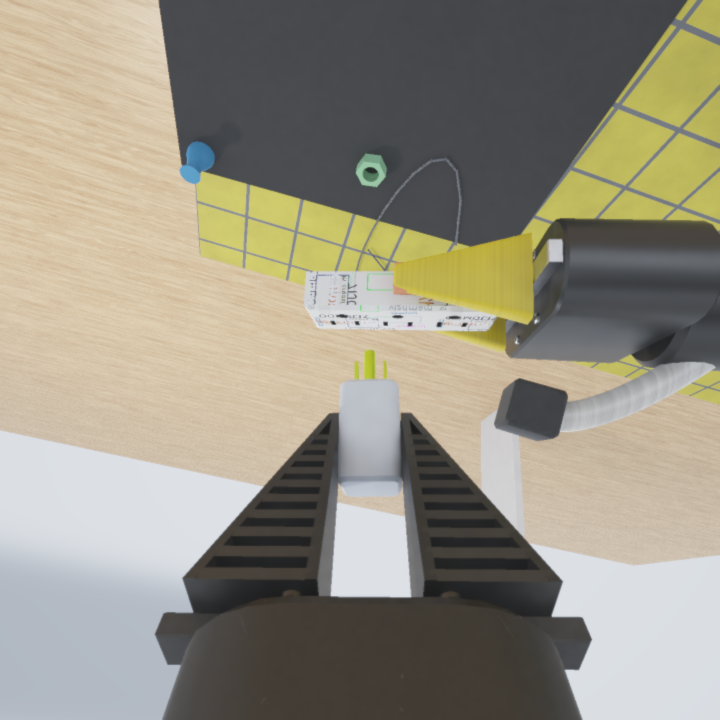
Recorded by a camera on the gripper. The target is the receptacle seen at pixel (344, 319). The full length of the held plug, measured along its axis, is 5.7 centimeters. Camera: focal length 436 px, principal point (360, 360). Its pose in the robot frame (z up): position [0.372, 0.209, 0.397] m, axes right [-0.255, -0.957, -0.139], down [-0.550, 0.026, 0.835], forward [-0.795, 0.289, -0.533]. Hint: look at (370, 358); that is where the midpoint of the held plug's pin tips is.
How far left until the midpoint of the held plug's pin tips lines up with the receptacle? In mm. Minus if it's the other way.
13.4

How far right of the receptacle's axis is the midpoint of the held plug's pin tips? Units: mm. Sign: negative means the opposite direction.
13.4

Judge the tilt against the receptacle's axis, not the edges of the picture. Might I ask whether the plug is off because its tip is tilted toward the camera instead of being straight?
No

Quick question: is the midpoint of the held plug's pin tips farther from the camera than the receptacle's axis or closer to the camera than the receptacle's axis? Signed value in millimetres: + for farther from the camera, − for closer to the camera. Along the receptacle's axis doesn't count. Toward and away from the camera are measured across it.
-26.2

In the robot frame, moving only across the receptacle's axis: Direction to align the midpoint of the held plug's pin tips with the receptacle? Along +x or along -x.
-x

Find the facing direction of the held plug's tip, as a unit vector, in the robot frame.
[0.09, 0.11, -0.99]

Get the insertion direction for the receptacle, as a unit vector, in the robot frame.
[0.33, 0.00, -0.94]

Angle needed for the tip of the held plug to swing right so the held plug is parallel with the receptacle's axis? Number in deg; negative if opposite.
2

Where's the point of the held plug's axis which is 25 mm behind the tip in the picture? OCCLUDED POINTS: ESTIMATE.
(370, 411)

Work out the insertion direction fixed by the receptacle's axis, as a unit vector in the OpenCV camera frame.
[0.05, -0.97, 0.24]

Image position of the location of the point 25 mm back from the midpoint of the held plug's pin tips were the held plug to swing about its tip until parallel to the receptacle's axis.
(368, 415)

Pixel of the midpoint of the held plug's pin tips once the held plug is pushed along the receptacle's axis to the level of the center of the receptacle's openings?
(372, 302)
